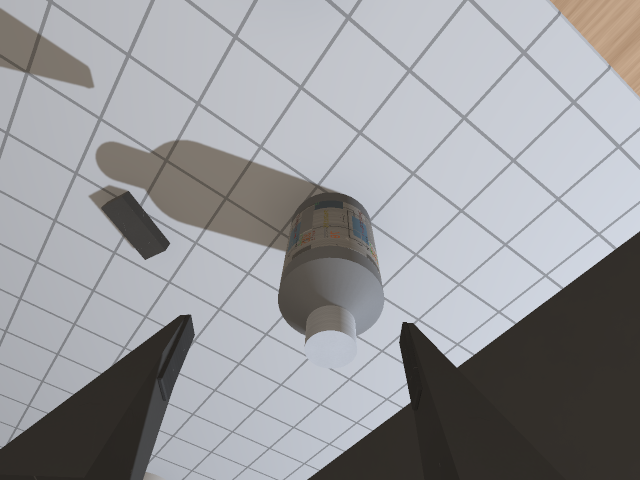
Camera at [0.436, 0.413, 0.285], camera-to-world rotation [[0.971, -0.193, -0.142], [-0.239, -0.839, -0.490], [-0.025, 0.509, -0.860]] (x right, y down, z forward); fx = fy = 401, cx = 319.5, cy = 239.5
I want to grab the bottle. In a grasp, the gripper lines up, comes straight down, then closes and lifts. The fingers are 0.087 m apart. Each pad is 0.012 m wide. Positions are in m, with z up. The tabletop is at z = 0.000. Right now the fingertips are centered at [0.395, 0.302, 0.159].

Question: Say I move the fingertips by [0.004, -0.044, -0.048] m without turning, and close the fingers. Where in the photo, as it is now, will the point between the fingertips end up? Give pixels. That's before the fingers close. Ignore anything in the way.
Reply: [330, 324]

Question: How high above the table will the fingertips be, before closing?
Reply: 0.111 m

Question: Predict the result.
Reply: It's held firmly, and lifts cleanly.

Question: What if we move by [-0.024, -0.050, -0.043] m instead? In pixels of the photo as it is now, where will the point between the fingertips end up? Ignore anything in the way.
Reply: [286, 345]

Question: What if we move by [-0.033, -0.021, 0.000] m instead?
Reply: [240, 373]

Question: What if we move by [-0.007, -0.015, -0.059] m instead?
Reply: [300, 277]

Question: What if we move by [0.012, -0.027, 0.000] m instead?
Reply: [338, 367]

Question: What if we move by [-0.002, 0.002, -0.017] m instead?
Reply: [293, 298]

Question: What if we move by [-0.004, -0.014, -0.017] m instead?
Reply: [298, 326]

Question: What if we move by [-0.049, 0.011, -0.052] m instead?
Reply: [210, 261]

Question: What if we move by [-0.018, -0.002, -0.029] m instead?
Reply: [266, 295]
